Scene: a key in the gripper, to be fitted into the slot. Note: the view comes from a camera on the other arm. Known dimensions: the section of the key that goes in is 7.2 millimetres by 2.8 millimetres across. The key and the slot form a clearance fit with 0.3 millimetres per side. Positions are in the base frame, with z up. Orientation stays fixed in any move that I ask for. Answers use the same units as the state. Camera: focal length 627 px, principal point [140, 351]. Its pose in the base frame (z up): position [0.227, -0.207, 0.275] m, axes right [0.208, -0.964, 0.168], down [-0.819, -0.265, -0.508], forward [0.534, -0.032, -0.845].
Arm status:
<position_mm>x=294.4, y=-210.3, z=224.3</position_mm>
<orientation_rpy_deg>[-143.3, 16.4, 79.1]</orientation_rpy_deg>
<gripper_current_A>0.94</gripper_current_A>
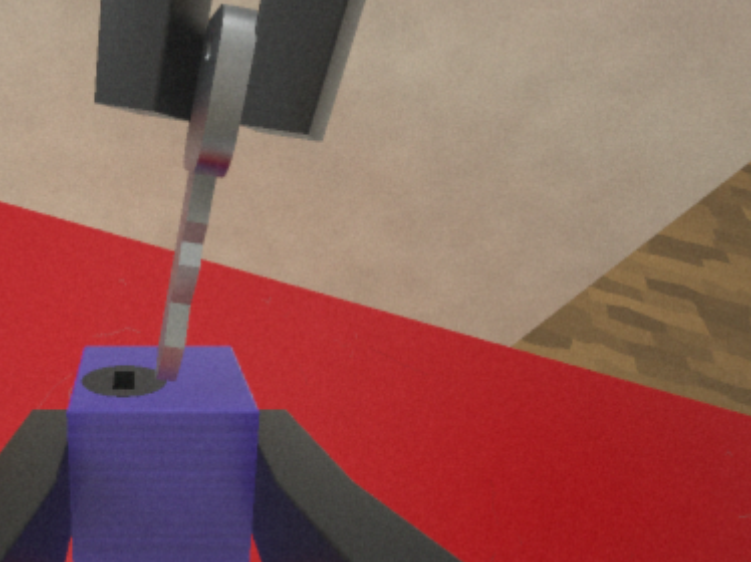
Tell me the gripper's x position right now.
294.4 mm
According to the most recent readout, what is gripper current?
0.94 A
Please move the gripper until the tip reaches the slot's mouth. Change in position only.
x=2.4, y=5.5, z=-8.1
